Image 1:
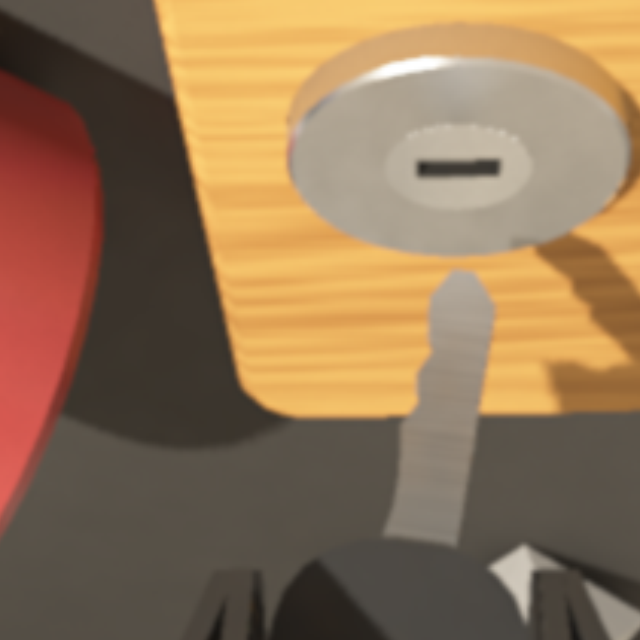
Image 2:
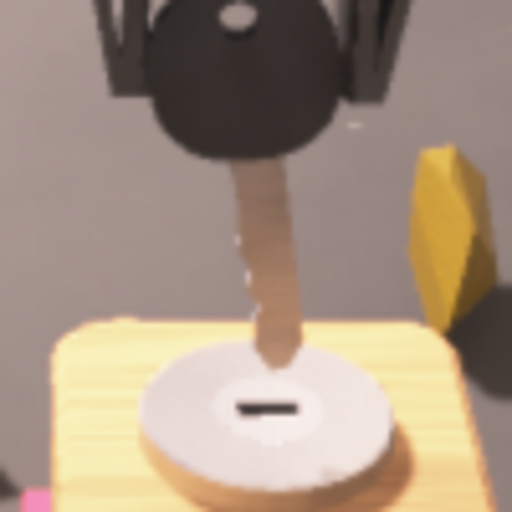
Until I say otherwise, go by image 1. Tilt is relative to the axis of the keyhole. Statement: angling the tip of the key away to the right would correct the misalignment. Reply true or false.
false
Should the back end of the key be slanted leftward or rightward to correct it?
It should be slanted rightward.
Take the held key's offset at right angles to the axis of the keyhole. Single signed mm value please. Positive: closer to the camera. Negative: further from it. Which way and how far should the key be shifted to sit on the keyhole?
3
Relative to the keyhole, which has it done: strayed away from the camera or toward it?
away
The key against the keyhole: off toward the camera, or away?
away
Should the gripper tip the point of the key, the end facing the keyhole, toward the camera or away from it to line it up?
Toward the camera
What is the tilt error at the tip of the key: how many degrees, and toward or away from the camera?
4° away from the camera
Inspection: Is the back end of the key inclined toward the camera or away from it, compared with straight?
The back end is inclined 4° toward the camera.
